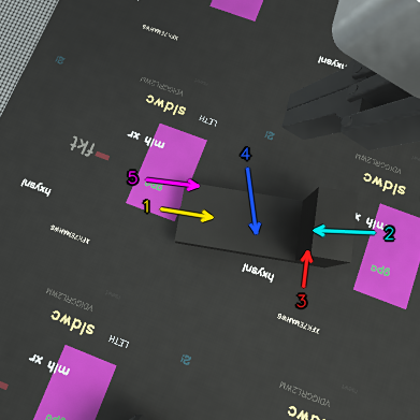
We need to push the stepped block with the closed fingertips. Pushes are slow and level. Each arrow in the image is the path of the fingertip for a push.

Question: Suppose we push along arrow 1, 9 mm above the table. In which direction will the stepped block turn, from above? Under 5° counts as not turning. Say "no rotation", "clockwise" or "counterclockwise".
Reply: no rotation
